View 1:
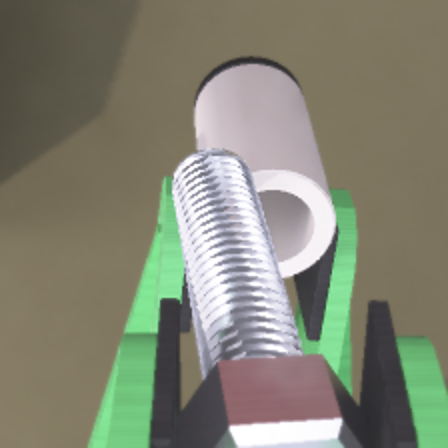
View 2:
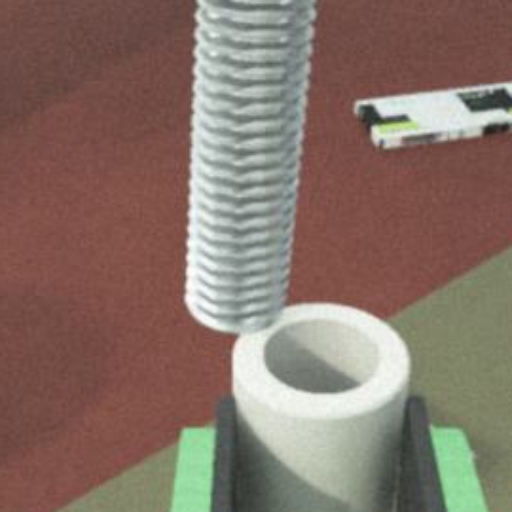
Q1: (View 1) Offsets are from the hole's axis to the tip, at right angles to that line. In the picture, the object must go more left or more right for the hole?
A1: More right
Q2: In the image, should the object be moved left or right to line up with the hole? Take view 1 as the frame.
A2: Right
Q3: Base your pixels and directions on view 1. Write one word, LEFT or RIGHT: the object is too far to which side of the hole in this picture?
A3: LEFT
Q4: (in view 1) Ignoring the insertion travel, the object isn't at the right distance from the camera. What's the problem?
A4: It's too close to the camera.
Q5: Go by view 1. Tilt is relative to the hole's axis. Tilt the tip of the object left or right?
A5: Right
